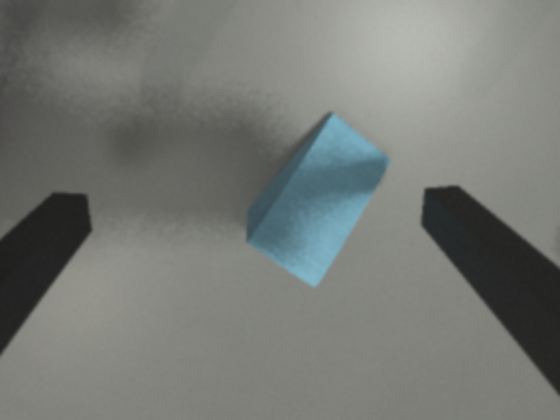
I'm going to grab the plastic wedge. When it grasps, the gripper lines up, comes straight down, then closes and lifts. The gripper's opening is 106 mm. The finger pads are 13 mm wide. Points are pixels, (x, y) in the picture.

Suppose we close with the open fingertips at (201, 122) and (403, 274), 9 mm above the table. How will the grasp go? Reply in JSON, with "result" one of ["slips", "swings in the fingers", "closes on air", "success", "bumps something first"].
{"result": "success"}
